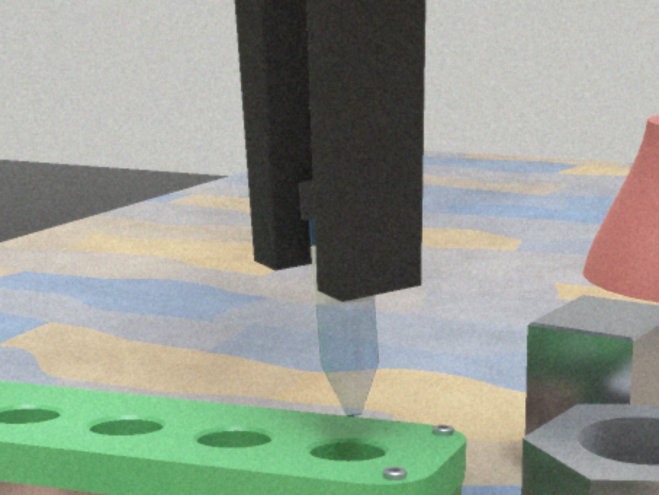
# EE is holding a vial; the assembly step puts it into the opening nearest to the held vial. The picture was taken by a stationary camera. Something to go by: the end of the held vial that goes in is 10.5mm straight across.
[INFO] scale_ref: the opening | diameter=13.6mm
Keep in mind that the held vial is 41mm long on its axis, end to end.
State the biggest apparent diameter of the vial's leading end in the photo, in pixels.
15 px
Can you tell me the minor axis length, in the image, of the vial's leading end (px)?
2 px
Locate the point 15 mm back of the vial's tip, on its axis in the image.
(347, 331)
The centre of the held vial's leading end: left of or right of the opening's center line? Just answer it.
right
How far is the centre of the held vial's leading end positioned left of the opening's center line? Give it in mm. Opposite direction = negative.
-1.1
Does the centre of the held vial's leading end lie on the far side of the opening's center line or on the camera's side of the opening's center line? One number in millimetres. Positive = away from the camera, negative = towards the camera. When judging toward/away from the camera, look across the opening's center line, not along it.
+0.4
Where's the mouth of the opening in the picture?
(347, 449)
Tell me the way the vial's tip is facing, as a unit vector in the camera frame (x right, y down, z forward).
[0.07, 0.99, 0.12]
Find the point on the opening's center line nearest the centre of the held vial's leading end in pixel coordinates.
(348, 415)
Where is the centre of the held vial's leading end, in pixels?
(354, 415)
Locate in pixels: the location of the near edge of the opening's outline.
(347, 460)
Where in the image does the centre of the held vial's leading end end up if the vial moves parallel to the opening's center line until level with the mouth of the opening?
(353, 448)
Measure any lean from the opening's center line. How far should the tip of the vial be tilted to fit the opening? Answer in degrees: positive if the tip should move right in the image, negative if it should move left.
-5°
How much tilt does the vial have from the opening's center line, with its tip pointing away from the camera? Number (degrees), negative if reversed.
-8
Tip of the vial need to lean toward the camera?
No
